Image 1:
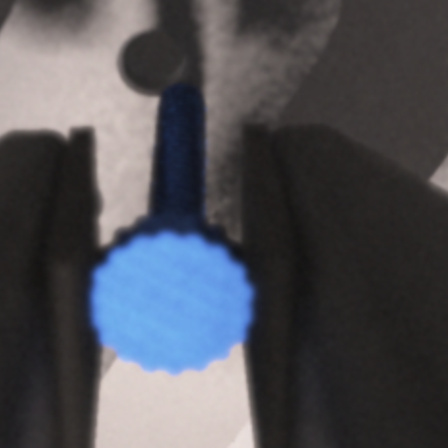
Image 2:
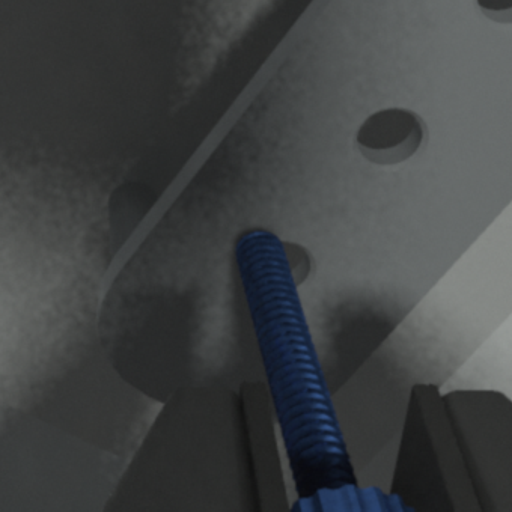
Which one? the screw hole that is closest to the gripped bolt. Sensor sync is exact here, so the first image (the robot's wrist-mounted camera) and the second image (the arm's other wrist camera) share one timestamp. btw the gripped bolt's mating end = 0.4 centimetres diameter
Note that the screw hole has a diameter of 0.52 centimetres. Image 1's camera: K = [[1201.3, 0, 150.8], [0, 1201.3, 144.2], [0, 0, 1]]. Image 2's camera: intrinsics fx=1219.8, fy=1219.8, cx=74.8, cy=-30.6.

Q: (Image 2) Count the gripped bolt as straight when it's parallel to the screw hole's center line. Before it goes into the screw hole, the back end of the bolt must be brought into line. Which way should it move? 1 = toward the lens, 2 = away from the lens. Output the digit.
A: 1

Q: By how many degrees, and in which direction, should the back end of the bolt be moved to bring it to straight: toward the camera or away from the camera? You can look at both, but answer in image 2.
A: 2.3°, toward the camera

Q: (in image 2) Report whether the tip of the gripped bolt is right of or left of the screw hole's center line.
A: Left

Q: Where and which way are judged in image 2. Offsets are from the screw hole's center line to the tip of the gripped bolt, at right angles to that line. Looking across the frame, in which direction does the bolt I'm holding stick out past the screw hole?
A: To the left.

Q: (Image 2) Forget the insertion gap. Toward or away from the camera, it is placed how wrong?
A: Too much toward the camera

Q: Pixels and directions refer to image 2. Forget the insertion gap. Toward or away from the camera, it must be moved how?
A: Away from the camera

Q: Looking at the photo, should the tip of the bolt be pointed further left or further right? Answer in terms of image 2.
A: It should be pointed further right.

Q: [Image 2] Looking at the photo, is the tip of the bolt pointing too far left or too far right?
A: It's pointing too far left.

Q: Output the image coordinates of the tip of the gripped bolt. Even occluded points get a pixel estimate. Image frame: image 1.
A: (182, 103)

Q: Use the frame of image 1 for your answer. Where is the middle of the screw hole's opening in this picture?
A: (153, 63)

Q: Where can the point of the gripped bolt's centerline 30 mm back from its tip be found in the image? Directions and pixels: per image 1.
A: (171, 304)

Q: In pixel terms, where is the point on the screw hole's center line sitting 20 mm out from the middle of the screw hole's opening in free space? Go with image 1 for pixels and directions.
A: (152, 180)

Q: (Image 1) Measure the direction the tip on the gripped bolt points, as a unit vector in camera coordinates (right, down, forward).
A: [0.05, -0.42, 0.91]

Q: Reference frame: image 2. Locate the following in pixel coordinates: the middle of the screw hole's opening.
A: (280, 270)

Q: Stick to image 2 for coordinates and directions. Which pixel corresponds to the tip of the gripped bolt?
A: (258, 248)

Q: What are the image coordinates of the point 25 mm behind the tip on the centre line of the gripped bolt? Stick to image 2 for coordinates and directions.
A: (332, 507)

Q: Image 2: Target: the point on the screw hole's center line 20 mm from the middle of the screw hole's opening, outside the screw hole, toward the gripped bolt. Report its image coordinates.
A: (328, 458)

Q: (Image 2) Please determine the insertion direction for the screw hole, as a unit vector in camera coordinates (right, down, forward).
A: [-0.01, -0.41, 0.91]

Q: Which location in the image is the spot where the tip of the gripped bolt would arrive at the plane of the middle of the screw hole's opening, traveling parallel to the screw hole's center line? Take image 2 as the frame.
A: (256, 239)

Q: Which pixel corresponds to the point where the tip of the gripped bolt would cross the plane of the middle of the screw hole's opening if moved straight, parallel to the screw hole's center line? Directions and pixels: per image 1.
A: (182, 97)

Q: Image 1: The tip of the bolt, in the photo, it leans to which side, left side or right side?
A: right

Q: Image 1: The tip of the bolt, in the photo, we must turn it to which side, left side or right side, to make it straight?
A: left
